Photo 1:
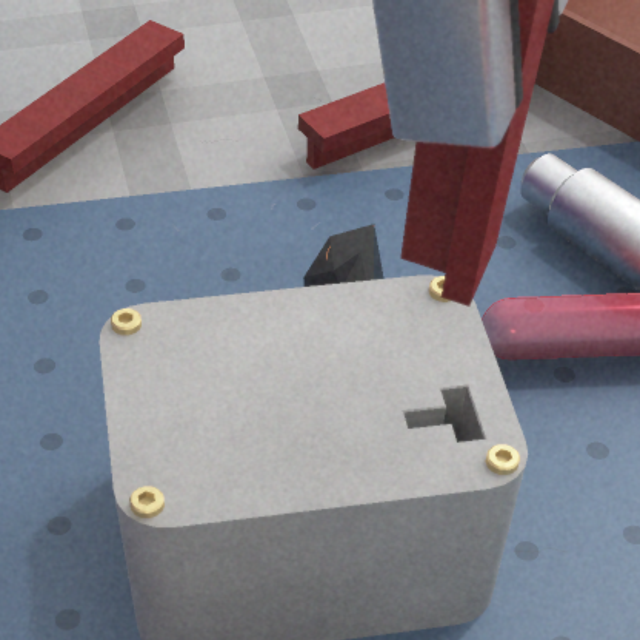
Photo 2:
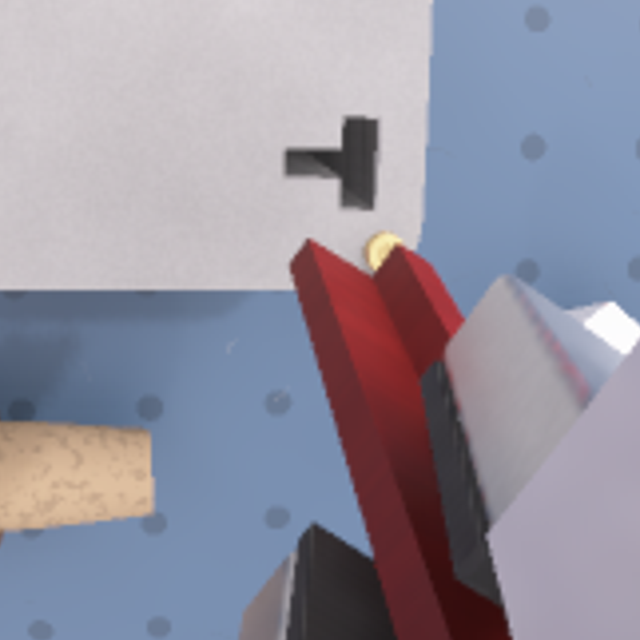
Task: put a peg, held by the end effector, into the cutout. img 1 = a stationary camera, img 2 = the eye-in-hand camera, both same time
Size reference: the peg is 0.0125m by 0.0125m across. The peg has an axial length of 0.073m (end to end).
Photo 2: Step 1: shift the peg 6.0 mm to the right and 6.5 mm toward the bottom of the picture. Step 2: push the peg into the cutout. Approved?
Not yet. That move goes the wrong way. Swing the peg's back end 10° toward the top of the picture, pivoting on its tip. Twist it 32° anticlockwise, as seen from its back end. Move the peg 6.0 mm to the right and 6.5 mm toward the top of the picture. Then guide it straight in.
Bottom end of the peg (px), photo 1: [443, 262]
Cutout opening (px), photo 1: [440, 415]
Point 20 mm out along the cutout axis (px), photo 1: [453, 334]
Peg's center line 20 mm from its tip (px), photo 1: [461, 165]
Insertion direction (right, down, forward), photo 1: [-0.01, 0.59, 0.81]
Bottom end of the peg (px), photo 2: [347, 281]
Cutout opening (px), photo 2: [331, 163]
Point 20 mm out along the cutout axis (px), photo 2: [361, 185]
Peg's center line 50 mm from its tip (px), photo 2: [474, 594]
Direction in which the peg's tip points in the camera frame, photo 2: [-0.10, -0.38, 0.92]
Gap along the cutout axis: 41.8 mm
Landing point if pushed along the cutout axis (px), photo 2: [288, 210]
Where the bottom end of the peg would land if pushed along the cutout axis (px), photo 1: [417, 446]
